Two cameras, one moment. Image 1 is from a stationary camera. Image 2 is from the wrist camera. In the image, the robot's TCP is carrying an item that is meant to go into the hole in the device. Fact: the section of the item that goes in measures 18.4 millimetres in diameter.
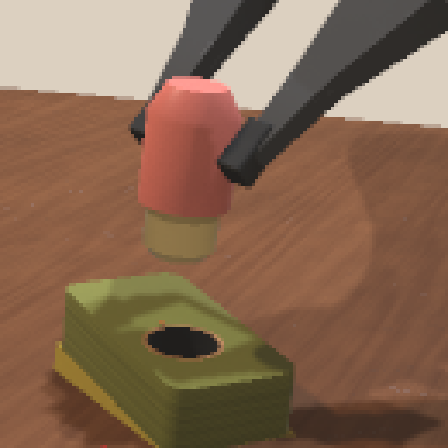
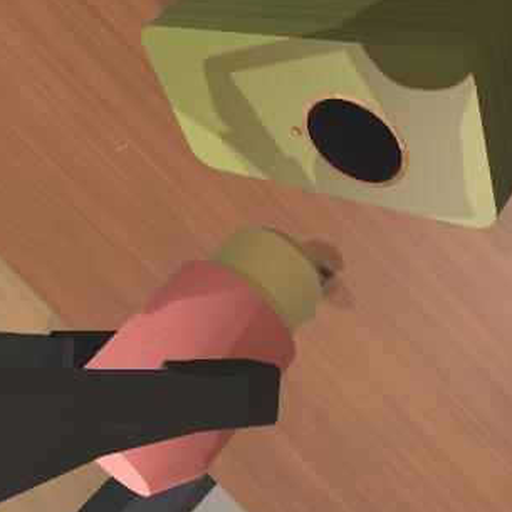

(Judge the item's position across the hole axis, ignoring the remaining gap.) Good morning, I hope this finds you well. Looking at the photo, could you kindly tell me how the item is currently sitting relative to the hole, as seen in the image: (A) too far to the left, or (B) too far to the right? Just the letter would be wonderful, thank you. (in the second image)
B
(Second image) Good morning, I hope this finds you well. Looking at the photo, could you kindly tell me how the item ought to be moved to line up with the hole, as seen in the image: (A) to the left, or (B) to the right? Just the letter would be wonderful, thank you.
A
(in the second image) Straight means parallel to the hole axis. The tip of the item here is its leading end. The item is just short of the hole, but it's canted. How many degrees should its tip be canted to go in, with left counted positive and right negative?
+2°
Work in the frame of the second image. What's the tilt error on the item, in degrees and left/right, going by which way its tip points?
2° right
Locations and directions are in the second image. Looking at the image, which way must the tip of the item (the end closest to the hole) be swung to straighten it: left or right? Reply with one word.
left
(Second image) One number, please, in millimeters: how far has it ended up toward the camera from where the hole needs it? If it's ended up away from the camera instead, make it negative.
-2.9 mm
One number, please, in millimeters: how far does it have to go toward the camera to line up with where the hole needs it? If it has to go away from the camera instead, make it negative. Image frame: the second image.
+2.9 mm
